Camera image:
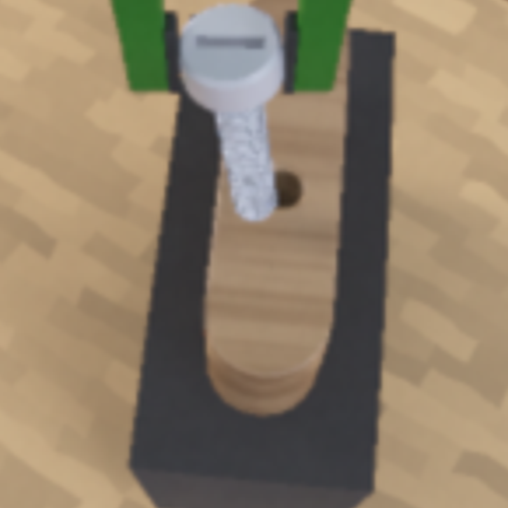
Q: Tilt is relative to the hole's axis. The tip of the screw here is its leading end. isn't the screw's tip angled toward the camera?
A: yes
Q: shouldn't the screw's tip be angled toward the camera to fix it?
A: no
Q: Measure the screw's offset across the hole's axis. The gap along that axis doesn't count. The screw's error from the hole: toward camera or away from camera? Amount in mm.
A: Toward camera, 5.7 mm.
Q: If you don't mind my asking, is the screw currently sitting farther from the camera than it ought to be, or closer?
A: closer
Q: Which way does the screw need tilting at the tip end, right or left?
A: Left
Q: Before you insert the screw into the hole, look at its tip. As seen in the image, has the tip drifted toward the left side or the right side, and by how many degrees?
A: The right side, 6 degrees
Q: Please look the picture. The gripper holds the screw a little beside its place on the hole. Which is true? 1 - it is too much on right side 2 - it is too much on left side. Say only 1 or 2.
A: 2
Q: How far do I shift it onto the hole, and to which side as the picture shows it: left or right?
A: 5.0 mm to the right
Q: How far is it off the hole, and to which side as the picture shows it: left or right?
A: 5.0 mm to the left
